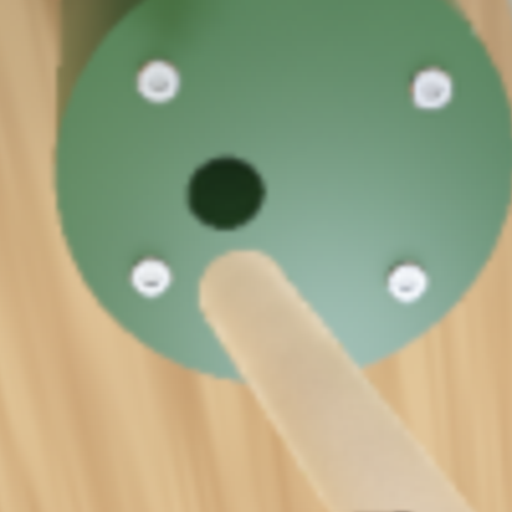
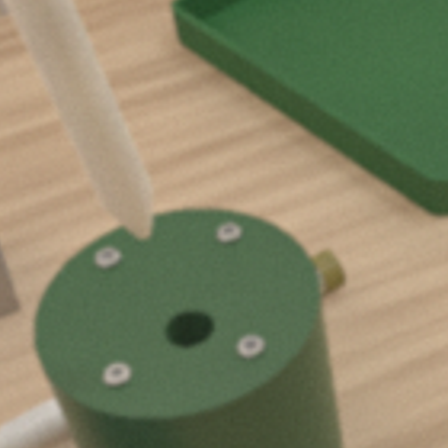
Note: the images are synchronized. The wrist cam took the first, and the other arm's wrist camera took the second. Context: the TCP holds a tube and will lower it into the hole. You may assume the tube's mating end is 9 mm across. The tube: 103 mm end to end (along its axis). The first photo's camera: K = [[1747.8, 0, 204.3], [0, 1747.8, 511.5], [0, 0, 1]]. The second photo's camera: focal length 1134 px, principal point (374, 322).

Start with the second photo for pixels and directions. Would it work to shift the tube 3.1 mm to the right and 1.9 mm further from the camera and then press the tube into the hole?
Not yet. Tilt the tube's tail end 7 degrees to the right and 9 degrees nearer to the camera, pivoting on its tip. Then make that move, and guide it straight in.
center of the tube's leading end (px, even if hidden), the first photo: (224, 267)
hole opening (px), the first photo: (225, 193)
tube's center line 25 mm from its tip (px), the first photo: (281, 348)
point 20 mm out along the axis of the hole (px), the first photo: (238, 265)
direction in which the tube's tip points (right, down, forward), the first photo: [-0.21, -0.43, 0.88]
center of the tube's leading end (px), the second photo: (144, 235)
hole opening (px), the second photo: (189, 328)
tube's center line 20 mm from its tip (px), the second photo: (100, 136)
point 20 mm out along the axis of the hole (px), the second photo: (168, 252)
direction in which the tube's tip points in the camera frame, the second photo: [0.23, 0.74, 0.63]
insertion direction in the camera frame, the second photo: [0.07, 0.68, 0.73]
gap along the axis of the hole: 26.8 mm
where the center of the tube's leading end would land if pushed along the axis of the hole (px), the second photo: (175, 340)
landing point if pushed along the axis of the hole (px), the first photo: (208, 170)
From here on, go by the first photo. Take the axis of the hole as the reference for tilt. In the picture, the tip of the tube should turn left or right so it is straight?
right
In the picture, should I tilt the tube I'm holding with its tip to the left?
No
